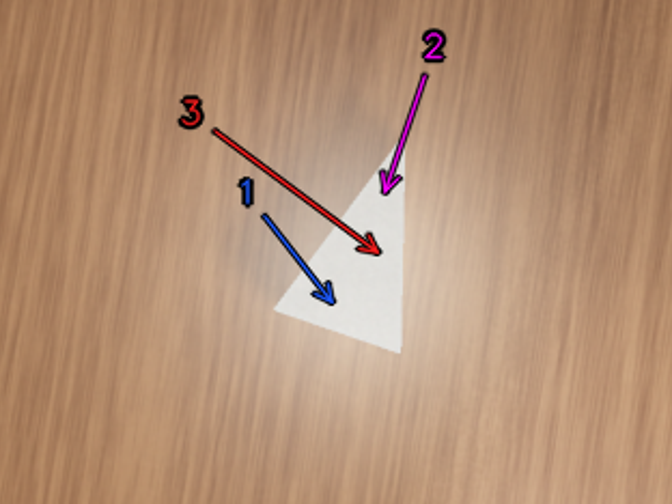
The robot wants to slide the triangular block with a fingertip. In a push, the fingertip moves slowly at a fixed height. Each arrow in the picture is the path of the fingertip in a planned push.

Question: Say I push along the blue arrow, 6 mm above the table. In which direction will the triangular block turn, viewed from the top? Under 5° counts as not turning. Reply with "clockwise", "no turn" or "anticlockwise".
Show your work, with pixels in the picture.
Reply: The push goes from (264, 216) to (331, 301).
In the picture, it goes mostly down.
The center of mass is at (359, 266).
The push's line passes left of the center of mass.
Pushing down, left of the center of mass, turns it counterclockwise.
Answer: anticlockwise
